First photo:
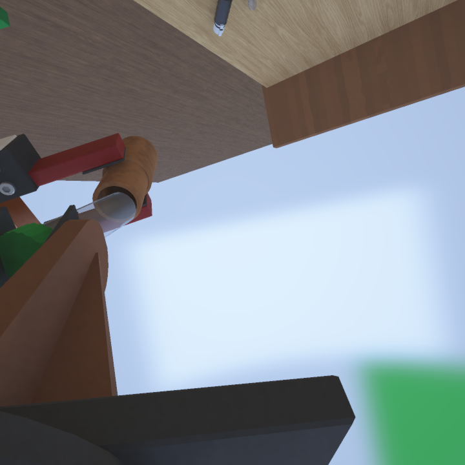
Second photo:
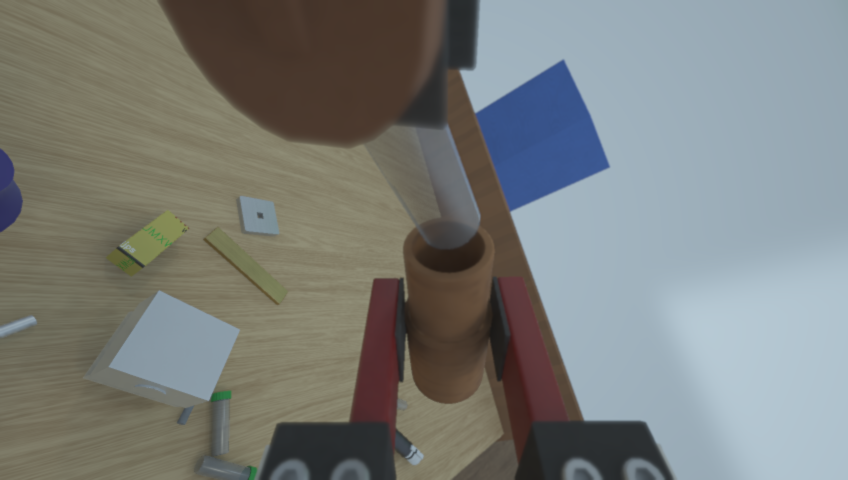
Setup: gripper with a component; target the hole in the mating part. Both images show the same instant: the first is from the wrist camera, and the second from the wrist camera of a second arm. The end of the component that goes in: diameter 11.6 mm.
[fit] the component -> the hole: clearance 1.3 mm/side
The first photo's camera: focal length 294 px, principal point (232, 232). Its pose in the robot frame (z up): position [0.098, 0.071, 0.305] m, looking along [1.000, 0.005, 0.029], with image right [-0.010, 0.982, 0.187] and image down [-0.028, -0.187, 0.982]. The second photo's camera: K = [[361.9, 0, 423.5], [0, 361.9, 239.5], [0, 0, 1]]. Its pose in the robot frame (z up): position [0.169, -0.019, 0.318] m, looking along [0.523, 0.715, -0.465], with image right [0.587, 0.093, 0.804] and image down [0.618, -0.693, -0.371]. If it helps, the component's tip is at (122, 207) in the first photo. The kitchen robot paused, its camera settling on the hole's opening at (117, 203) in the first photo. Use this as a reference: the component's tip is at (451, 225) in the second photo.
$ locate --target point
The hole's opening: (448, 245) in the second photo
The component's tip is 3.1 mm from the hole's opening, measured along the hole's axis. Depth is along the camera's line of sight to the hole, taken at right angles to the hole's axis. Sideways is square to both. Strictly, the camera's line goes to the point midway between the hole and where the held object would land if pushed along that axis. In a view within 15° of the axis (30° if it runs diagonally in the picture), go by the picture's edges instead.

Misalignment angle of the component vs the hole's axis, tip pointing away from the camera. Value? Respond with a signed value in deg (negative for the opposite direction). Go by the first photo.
4

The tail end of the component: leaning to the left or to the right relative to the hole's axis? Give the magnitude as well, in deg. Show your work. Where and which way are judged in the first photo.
Tip at (122, 207)
30 mm back along its center line: (65, 237)
If it were straight, that would be at (102, 259)
The difference has a component of 42.2 px to the left
At about 3.91 px/mm, that's 42.2 / 3.91 = 10.8 mm
Its tail end leans asin(10.8 / 30) = 21° that way, so its tip points to the right
Answer: left, 21 degrees
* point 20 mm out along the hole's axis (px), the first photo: (104, 233)
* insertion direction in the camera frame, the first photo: [-0.11, -0.57, 0.81]
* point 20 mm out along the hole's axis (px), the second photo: (449, 153)
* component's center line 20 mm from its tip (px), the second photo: (414, 151)
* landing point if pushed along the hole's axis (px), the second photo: (450, 236)
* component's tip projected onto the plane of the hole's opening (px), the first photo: (124, 203)
